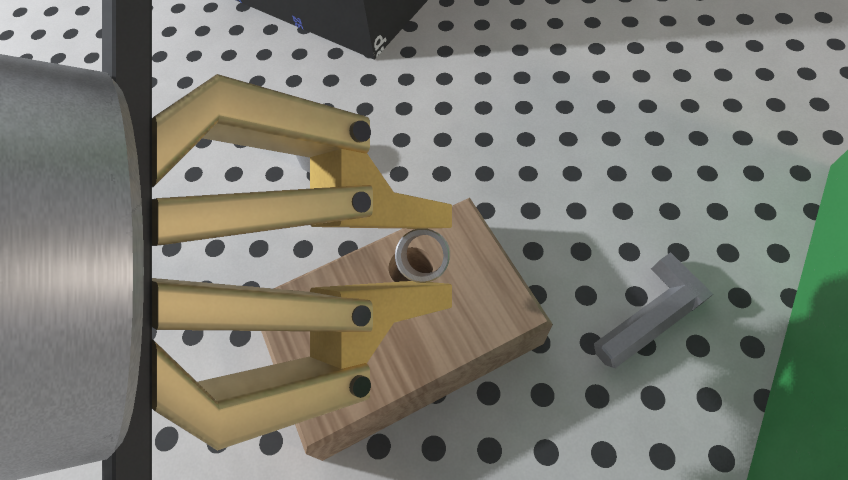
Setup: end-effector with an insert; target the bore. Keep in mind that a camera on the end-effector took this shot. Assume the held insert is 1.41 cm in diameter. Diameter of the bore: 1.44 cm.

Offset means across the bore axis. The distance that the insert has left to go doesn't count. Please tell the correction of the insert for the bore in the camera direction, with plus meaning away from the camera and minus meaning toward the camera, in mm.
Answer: +5.2 mm

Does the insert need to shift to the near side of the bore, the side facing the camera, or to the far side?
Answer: far

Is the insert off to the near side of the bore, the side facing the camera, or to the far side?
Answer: near

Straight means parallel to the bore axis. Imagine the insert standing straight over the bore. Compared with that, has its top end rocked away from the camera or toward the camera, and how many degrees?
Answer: Toward the camera, 28 degrees.

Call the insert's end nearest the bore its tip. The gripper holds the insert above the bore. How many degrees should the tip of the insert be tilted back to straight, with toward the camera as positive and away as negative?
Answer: +28°

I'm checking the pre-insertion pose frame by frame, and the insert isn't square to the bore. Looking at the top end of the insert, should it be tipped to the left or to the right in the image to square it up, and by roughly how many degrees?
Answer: To the right, about 5°

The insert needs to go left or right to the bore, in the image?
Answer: Left

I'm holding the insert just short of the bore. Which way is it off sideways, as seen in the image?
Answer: Right.
